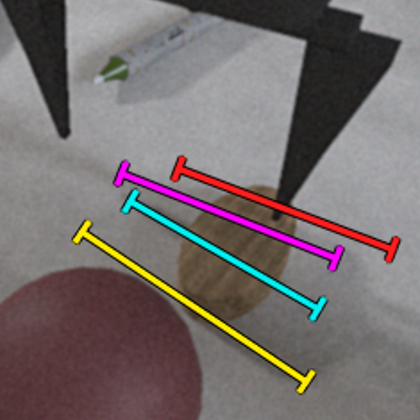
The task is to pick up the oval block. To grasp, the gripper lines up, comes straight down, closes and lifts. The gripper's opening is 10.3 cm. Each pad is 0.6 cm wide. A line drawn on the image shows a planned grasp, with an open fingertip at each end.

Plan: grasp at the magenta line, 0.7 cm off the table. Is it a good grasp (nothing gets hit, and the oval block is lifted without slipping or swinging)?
Yes
